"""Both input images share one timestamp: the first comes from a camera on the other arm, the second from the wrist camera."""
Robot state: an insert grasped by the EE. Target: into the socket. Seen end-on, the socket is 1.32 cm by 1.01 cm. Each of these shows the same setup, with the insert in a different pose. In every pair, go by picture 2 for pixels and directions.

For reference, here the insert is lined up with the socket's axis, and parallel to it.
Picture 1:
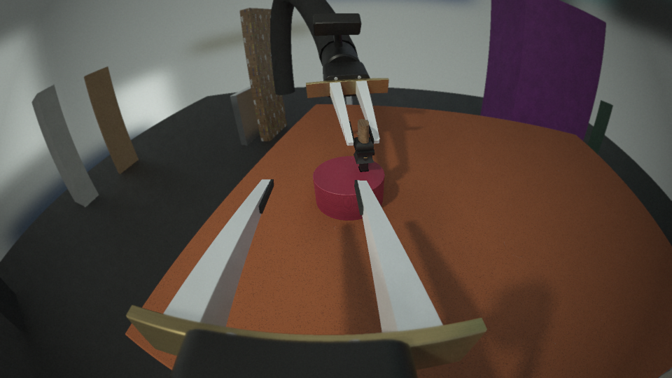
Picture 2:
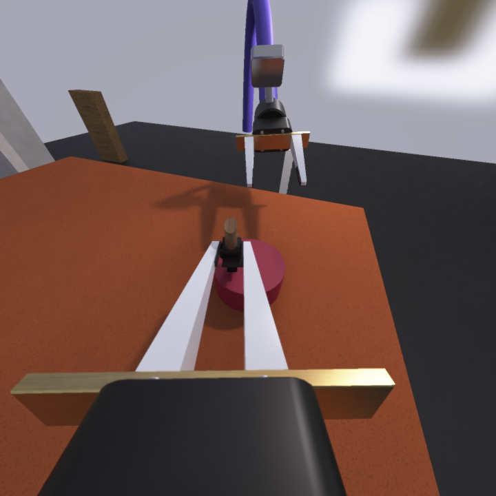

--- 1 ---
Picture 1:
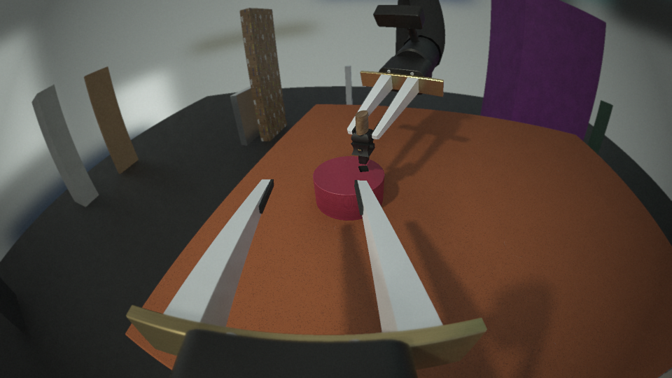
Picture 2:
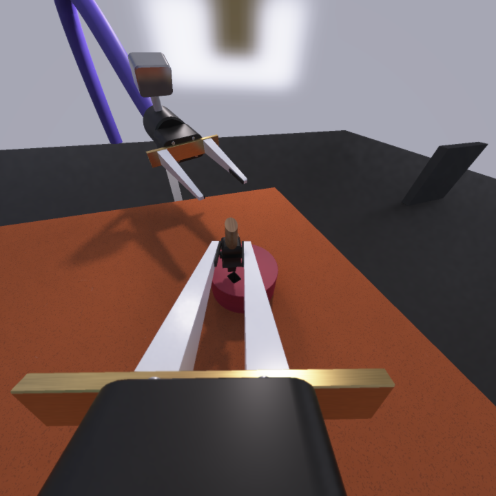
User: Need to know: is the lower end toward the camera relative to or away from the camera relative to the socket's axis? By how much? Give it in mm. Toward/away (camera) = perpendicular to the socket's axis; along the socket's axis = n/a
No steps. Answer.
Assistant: away, 4 mm
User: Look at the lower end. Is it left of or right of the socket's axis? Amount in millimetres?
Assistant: left, 2 mm
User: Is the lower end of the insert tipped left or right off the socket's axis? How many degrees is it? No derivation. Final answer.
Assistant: left, 2°
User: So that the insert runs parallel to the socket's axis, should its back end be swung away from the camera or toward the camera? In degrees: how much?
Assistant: toward, 2°
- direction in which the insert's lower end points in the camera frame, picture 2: [-0.05, 0.75, 0.66]

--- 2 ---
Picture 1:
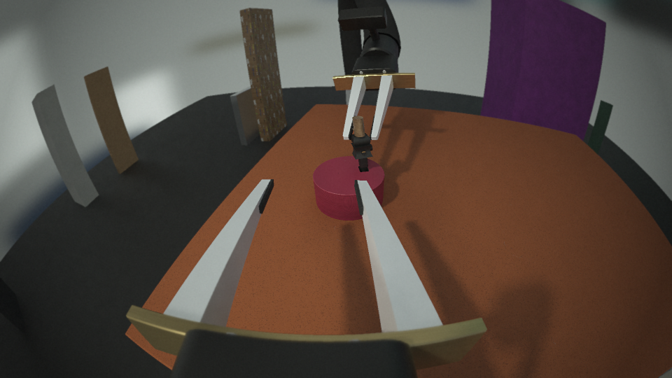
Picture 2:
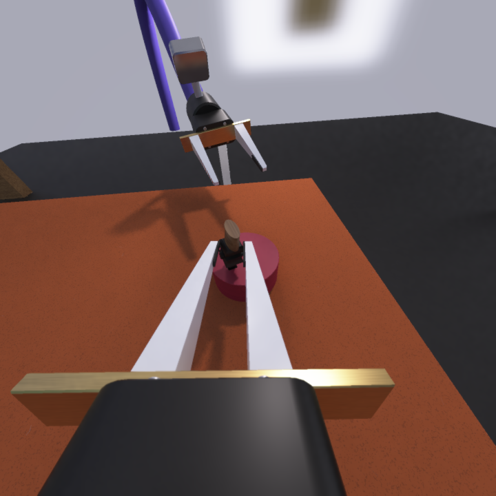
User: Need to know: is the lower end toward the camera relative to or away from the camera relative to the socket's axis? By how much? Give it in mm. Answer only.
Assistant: 0 mm
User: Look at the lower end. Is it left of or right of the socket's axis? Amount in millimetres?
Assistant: 0 mm
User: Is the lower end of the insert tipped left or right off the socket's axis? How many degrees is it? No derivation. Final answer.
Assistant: left, 6°
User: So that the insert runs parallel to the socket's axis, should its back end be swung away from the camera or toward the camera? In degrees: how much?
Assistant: away, 9°
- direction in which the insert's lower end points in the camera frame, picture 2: [-0.09, 0.58, 0.81]
